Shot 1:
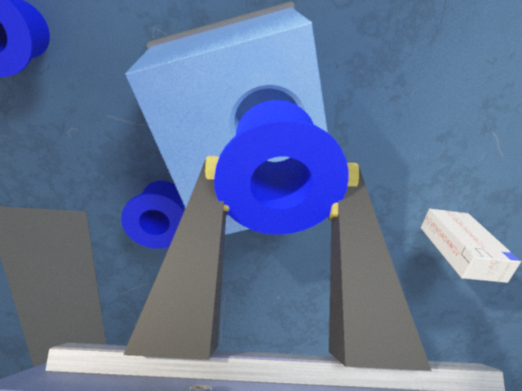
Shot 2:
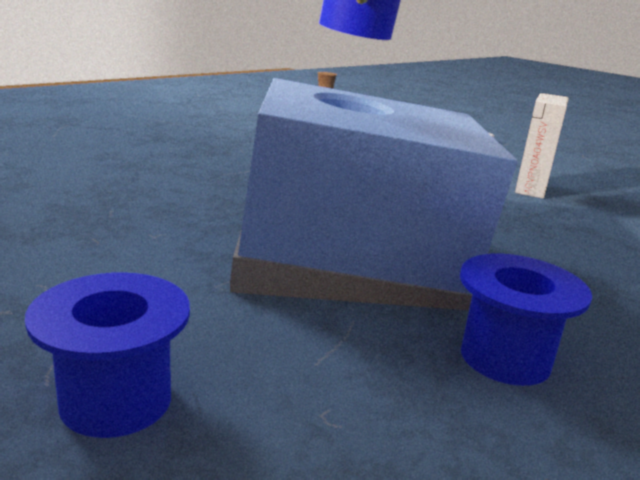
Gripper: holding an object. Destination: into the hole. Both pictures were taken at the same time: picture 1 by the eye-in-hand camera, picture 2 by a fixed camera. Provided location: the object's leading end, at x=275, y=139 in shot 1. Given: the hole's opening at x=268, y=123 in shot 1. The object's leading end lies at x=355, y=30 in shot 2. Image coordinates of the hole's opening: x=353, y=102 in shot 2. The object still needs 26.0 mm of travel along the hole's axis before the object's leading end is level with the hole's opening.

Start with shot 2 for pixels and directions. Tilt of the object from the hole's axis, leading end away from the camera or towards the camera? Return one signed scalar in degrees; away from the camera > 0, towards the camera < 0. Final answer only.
3

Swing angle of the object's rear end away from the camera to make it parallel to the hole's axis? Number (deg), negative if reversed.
3

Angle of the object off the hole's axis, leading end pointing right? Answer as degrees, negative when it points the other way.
-1

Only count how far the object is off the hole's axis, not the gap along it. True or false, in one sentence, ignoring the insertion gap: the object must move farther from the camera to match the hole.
False, it must not move farther from the camera.

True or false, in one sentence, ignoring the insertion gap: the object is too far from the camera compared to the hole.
True, it is too far from the camera.
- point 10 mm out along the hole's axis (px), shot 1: x=270, y=133
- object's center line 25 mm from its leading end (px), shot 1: x=280, y=179
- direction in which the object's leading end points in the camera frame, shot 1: [-0.02, -0.58, 0.81]
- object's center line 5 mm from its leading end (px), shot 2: x=358, y=16
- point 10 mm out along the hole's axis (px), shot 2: x=358, y=77
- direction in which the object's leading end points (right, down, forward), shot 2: [-0.20, 0.87, 0.44]
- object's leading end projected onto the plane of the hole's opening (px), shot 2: x=341, y=100
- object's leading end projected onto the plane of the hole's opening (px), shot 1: x=268, y=112
